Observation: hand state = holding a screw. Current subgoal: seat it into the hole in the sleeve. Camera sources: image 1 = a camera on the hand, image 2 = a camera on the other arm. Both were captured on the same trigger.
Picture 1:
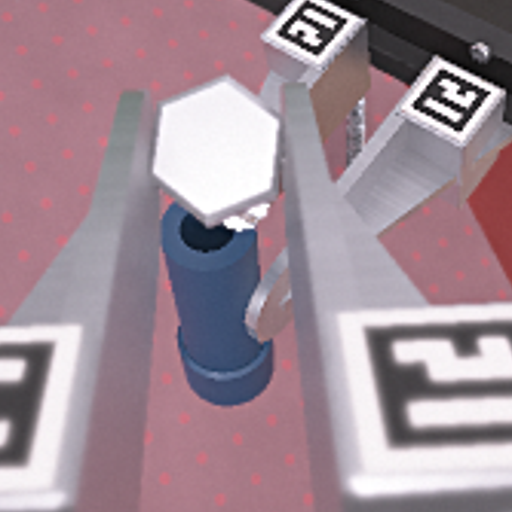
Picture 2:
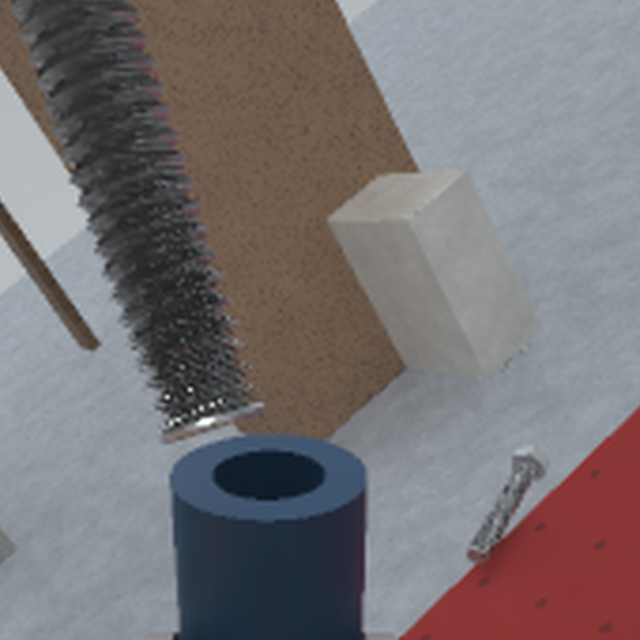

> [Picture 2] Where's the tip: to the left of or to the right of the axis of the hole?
left
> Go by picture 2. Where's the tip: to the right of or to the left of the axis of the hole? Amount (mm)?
left, 5 mm
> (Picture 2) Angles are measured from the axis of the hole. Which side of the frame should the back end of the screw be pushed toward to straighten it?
Right
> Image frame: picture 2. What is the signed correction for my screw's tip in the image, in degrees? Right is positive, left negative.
-17°
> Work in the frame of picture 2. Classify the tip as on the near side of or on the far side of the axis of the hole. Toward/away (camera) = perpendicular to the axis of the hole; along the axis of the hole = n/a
near side
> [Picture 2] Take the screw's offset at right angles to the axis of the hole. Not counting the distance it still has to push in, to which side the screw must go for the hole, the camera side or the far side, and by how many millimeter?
To the far side, 5 mm.
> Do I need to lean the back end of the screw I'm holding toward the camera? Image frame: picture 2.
Yes.
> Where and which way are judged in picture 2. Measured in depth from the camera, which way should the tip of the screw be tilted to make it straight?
Away from the camera
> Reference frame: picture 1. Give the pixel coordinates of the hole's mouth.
(207,228)
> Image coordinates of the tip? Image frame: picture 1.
(240,202)
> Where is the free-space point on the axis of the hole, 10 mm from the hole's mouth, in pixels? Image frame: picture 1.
(202,198)
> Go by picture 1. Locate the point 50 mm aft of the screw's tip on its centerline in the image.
(224,165)
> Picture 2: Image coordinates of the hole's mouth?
(269,474)
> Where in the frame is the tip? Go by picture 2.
(214,429)
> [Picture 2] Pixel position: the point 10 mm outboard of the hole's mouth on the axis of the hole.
(267,371)
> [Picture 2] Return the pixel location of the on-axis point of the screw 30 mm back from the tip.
(97,76)
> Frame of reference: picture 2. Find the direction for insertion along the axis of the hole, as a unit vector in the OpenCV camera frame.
[0.00, 0.85, 0.53]
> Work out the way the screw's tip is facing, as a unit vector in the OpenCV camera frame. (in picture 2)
[0.31, 0.94, 0.16]
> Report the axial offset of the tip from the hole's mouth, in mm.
7 mm
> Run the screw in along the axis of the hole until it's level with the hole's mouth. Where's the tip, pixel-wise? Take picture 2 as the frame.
(216,498)
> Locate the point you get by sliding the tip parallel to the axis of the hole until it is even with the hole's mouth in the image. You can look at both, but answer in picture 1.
(242,222)
